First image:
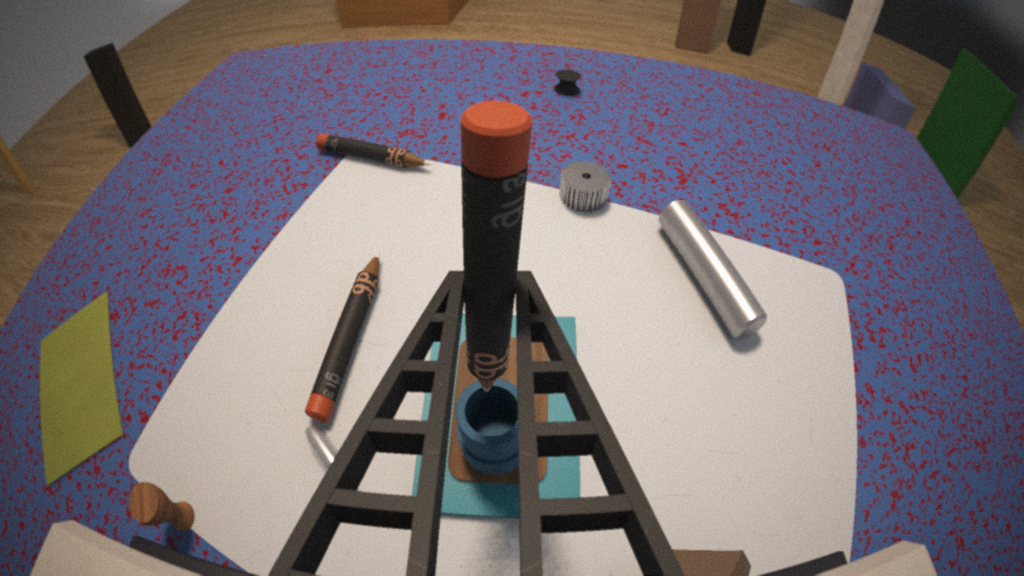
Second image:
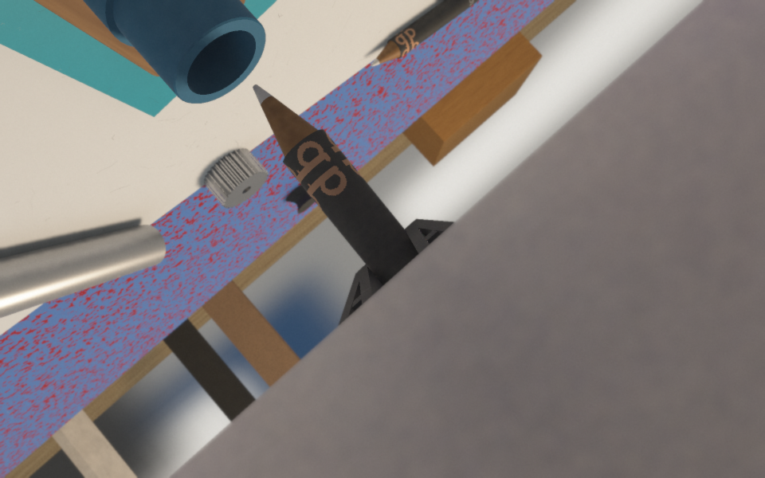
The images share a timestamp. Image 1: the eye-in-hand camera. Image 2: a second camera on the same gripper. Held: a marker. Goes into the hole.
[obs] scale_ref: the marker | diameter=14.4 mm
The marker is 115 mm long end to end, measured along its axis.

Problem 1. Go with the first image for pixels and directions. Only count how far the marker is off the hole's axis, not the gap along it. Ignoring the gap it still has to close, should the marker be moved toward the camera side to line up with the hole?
Yes

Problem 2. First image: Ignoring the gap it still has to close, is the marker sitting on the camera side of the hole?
No

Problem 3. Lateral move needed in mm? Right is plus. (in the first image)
1.3 mm

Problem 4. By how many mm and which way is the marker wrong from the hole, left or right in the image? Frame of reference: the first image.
1.3 mm left

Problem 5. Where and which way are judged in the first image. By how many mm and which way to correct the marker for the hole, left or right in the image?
1.3 mm right

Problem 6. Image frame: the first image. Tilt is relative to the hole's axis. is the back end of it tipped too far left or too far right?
right

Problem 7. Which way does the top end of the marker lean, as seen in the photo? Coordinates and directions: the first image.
Right

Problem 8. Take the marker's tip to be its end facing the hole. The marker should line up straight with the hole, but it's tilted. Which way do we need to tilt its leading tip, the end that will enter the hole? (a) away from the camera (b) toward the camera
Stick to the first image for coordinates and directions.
a

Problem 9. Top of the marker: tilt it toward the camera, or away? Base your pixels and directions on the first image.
Toward
